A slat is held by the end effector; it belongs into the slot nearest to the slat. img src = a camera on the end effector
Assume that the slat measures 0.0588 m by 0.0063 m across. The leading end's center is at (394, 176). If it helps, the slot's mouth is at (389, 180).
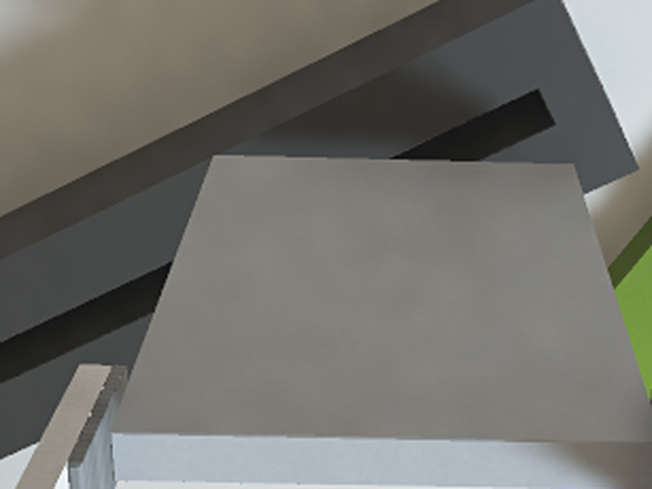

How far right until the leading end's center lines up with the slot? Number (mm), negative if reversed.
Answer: -0.7
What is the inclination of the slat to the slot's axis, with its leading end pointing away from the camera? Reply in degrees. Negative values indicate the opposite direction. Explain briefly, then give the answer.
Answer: Leading end at (394, 176)
50 mm back along its center line: (390, 326)
If it were straight, that would be at (383, 315)
The difference has a component of 10.2 px away from the camera
At about 6.97 px/mm, that's 10.2 / 6.97 = 1.5 mm
Its tail end leans asin(1.5 / 50) = 2° that way, so its leading end points towards the camera
Answer: -2
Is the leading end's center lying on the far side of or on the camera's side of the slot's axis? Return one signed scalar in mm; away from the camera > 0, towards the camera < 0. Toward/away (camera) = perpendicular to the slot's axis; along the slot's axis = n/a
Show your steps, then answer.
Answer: Leading end at (394, 176), slot at (389, 180)
Gap along the axis ≈ 9.8 mm
Pushed straight in, it lands at (395, 156)
Its miss has a component of 24.0 px towards the camera
Scale that way ≈ 5.45 px/mm
Offset = 24.0 / 5.45 = 4.4 mm
Answer: -4.4
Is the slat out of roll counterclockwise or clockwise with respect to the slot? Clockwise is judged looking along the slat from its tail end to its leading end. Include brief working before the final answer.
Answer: Across its leading end, its midline runs from (214, 172) to (572, 181)
Matched to the slot, that would run from (238, 250) to (556, 100)
So it's rolled about 29° clockwise
Answer: clockwise
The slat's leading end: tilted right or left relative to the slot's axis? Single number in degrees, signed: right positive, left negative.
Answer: -1
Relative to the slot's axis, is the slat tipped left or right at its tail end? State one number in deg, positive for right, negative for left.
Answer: 1
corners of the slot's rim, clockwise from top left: (230, 234), (537, 89), (554, 124), (249, 266)
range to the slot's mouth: 22.0 cm
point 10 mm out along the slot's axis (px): (387, 201)
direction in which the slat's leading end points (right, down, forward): [-0.02, -0.40, 0.92]
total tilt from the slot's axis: 2 deg
